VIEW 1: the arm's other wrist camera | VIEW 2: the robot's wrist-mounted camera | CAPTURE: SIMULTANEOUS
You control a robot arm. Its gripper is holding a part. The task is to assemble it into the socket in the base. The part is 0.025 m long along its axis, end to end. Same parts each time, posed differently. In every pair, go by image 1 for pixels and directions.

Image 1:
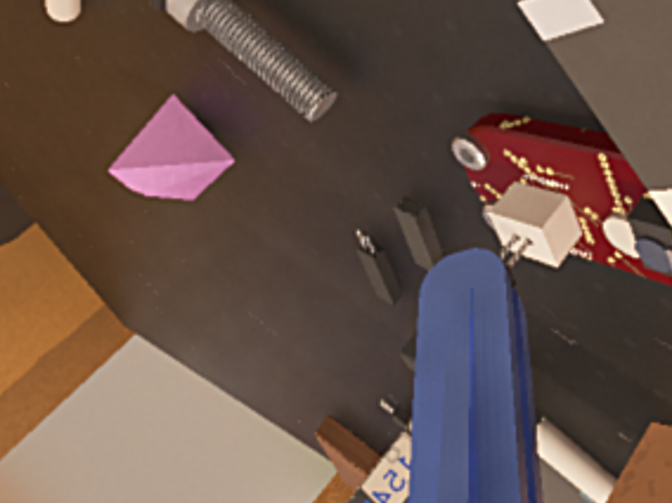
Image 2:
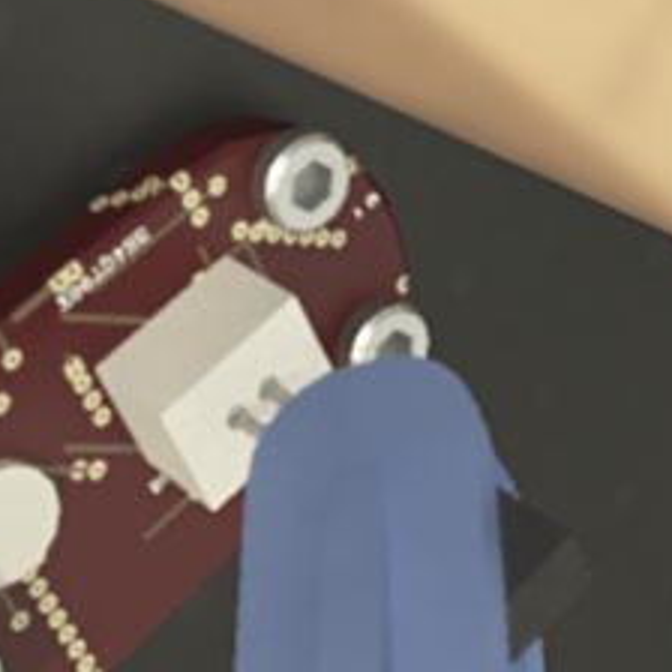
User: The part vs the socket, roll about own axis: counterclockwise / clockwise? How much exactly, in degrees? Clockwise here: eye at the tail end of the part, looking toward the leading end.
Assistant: 0°
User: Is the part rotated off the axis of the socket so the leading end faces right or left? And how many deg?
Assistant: 0°
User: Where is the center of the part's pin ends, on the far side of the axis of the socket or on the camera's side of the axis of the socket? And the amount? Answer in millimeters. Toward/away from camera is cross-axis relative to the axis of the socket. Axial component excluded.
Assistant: 0 mm

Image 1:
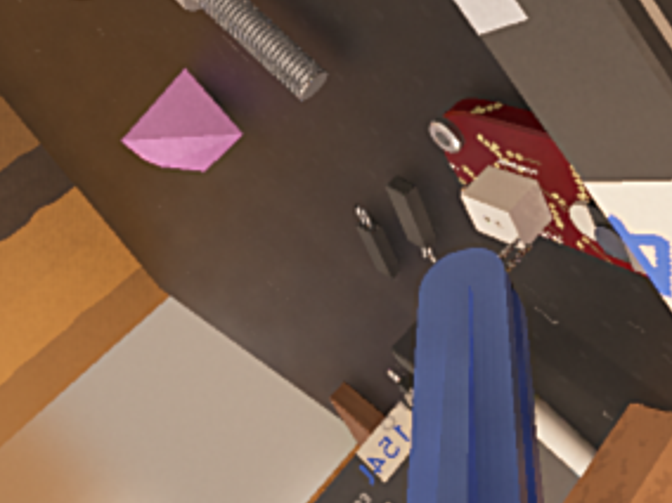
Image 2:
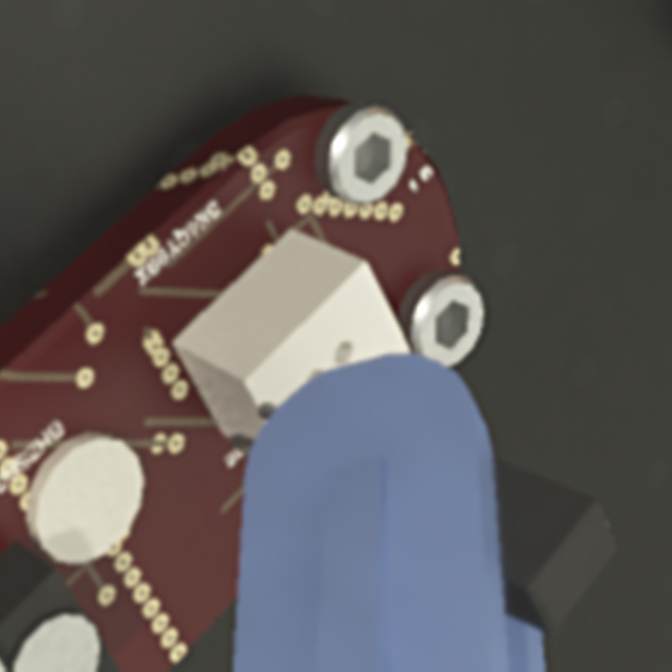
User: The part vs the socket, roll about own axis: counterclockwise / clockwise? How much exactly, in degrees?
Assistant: 0°
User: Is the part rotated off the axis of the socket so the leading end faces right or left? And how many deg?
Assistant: 2° right
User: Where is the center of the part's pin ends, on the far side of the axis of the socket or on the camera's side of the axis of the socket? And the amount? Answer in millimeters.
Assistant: 3 mm to the camera's side
